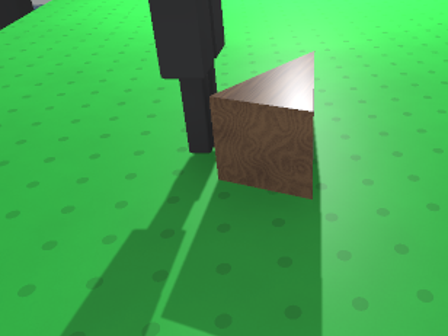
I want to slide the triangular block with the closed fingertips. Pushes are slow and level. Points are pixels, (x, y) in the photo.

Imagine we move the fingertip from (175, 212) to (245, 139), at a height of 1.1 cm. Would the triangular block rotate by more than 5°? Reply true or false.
true
